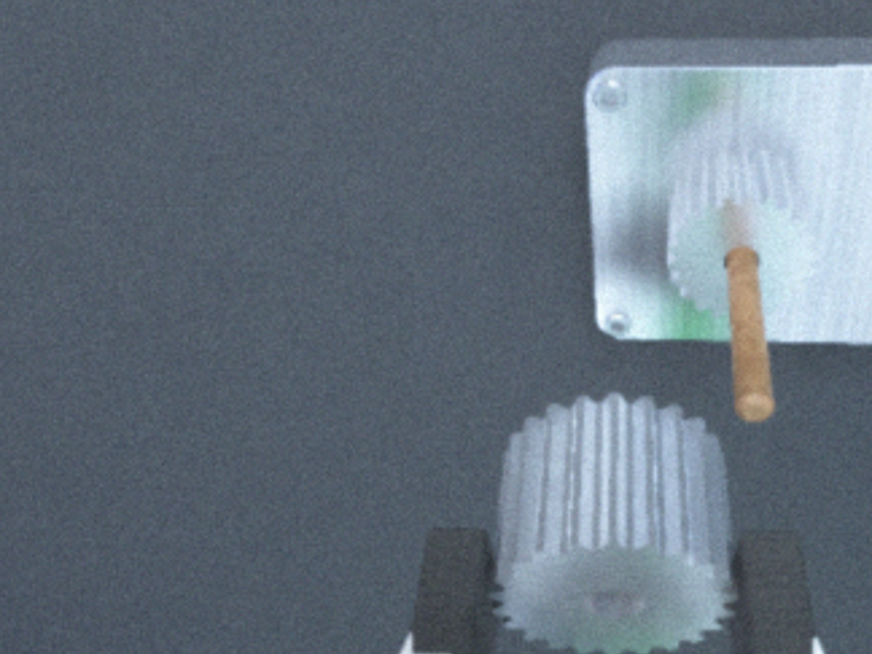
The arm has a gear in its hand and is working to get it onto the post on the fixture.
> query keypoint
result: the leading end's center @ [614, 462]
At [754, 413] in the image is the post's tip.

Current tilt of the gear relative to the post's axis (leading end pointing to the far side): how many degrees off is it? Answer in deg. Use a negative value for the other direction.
-8
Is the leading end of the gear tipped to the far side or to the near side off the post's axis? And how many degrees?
8° to the near side
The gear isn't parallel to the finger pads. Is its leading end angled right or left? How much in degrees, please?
0°
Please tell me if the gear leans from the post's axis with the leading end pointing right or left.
Left
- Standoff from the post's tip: 20 mm
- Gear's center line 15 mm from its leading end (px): [613, 559]
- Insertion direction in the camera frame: [0.07, -0.63, 0.77]
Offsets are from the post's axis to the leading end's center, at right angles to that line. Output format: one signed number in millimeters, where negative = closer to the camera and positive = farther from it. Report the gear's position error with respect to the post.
-10
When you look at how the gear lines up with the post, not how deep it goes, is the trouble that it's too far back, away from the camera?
No
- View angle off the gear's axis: 55°
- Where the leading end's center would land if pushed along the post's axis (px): [623, 367]
